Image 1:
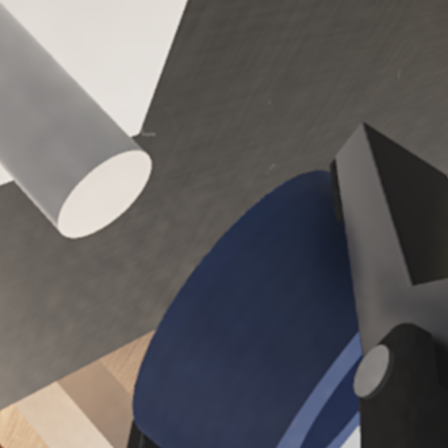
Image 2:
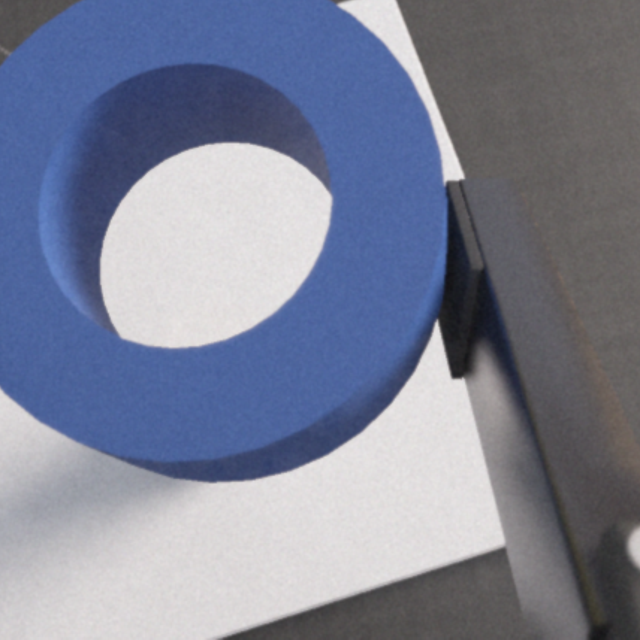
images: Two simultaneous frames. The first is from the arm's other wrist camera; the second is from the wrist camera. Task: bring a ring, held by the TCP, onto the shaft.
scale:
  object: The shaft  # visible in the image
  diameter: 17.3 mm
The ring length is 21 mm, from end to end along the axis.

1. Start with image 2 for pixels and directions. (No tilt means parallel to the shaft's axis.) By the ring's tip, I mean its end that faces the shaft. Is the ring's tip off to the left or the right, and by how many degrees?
The right, 11.0°
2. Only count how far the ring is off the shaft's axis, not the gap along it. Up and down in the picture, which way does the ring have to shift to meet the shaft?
Down
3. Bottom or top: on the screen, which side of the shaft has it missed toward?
top
